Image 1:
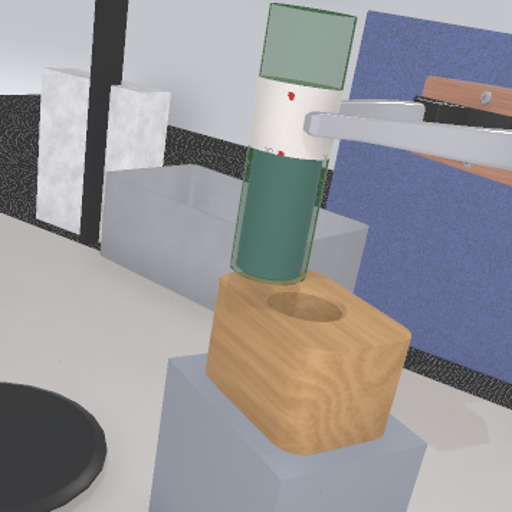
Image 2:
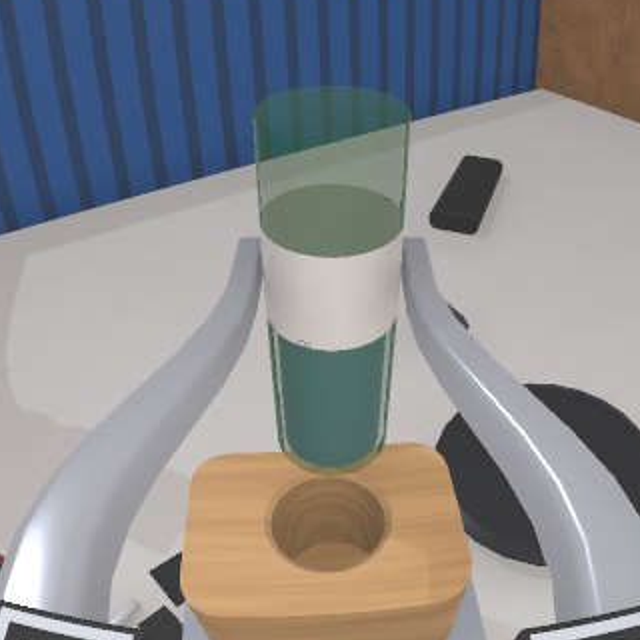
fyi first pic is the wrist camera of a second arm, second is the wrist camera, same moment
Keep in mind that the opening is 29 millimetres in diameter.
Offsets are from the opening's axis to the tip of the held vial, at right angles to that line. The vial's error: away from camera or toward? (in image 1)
Toward the camera.
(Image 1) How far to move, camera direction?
9 mm away from the camera.
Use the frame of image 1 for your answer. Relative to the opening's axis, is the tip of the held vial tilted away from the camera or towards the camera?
towards
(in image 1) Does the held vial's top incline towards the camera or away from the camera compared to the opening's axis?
away
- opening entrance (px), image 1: [305, 303]
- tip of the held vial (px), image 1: [267, 272]
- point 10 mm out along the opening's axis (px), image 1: [310, 278]
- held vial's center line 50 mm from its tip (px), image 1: [292, 131]
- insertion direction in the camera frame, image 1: [-0.16, 0.90, 0.41]
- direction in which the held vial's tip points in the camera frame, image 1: [-0.15, 0.91, 0.38]
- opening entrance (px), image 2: [327, 518]
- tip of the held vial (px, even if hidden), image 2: [331, 435]
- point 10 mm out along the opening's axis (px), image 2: [326, 497]
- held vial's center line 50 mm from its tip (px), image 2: [331, 282]
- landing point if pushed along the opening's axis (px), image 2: [333, 463]
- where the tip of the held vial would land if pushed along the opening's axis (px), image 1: [261, 304]
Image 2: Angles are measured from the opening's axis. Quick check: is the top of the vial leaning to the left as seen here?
No.
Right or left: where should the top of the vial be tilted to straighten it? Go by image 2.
left
